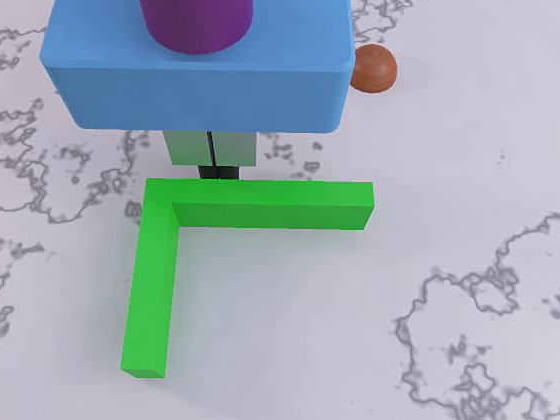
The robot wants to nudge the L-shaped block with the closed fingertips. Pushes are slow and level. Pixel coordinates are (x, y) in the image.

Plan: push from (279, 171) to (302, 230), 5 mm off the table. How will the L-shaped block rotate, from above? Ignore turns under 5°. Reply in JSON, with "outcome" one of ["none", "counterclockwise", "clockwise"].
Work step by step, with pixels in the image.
In the image, it goes mostly down.
The center of mass is at (217, 237). Projected to the push's height, it's at (219, 244).
The push's line passes right of the center of mass.
Pushing down, right of the center of mass, turns it clockwise.
Answer: {"outcome": "clockwise"}
